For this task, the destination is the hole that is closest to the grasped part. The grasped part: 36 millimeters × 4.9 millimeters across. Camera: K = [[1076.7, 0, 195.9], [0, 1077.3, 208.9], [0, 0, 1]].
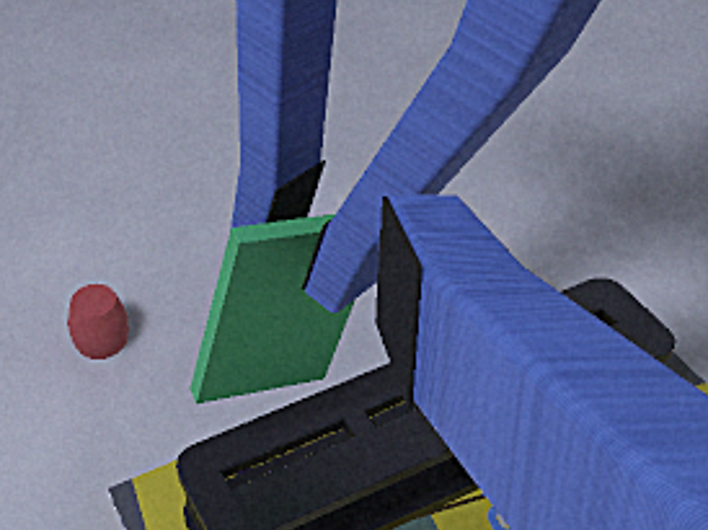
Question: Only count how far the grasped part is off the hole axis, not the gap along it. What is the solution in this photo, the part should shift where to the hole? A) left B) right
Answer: B

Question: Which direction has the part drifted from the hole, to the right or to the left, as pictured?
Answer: It has drifted to the left.

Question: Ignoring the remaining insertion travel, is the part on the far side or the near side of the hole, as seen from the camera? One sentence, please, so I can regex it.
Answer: It is on the far side.

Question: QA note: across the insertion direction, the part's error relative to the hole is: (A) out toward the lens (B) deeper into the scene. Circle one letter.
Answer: B

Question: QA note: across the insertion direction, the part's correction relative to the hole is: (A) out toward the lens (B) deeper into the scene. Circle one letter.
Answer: A

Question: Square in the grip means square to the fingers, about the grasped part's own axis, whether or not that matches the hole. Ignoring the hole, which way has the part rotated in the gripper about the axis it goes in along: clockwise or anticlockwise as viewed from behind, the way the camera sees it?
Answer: clockwise

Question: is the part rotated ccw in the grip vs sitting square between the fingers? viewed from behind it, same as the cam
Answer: no

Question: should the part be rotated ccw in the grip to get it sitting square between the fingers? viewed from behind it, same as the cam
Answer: yes

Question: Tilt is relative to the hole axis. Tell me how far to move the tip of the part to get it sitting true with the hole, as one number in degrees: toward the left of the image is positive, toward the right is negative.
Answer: -14°

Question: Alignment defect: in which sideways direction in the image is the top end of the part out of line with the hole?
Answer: Right

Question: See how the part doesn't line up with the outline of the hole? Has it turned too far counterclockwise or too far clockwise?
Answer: clockwise

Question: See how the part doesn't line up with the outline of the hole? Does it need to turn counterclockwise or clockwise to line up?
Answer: counterclockwise

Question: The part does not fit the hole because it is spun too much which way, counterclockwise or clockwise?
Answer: clockwise
